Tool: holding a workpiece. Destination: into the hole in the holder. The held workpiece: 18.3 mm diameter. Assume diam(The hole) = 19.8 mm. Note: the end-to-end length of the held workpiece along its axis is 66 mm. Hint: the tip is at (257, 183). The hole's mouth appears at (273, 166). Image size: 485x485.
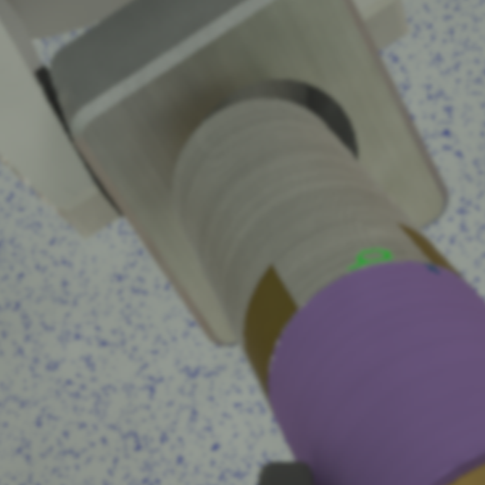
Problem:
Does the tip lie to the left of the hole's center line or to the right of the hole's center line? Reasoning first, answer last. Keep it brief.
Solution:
Tip at (257, 183), hole at (273, 166)
Gap along the axis ≈ 8.6 mm
Pushed straight in, it lands at (238, 155)
Its miss has a component of 35.1 px to the left
Scale that way ≈ 8.76 px/mm
Offset = 35.1 / 8.76 = 4.0 mm
=> left
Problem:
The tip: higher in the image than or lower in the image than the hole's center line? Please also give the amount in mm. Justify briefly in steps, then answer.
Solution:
Tip at (257, 183), hole at (273, 166)
Gap along the axis ≈ 8.6 mm
Pushed straight in, it lands at (238, 155)
Its miss has a component of 13.6 px toward the top of the picture
Scale that way ≈ 8.62 px/mm
Offset = 13.6 / 8.62 = 1.6 mm
=> 1.6 mm higher
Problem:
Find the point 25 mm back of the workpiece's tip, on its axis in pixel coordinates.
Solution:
(325, 284)
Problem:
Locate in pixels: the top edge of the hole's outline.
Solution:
(276, 79)
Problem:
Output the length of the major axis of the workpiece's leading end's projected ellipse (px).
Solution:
176
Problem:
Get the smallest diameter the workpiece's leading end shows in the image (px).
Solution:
158
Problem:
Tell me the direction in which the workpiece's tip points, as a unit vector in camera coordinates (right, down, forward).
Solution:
[-0.20, -0.50, 0.84]
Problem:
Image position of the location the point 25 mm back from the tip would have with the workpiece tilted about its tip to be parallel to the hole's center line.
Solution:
(325, 283)
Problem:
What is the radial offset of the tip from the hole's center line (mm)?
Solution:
4.3
